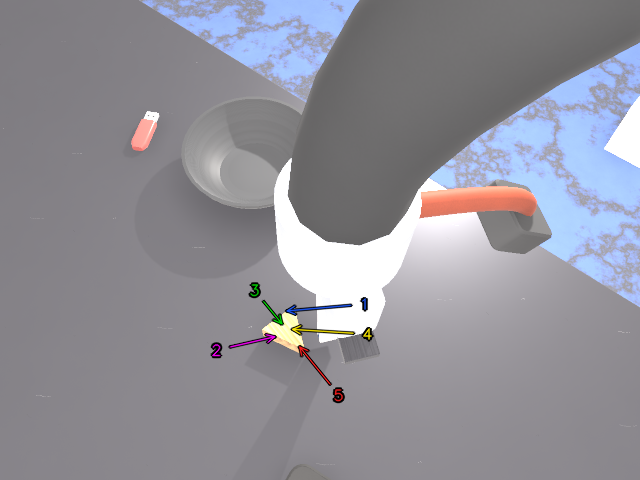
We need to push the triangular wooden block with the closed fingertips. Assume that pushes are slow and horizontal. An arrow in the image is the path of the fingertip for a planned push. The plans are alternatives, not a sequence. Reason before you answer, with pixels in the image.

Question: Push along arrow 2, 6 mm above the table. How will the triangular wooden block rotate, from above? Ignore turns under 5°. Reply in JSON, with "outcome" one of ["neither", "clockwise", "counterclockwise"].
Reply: Center of mass: (287, 331)
Path: (230, 346) to (274, 336)
Looking along the push, its line passes 2 mm right of the center of mass.
The fingertip meets that side 50° from head-on, so it slides along it, and the force ends up left of the center of mass.
That turns it clockwise.
Answer: {"outcome": "clockwise"}

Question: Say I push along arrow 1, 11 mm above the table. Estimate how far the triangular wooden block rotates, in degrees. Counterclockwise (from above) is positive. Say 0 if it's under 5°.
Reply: Center of mass: (287, 331)
Path: (350, 305) to (287, 310)
Looking along the push, its line passes 16 mm right of the center of mass.
Pushing on the right turns it counterclockwise.
Answer: 38
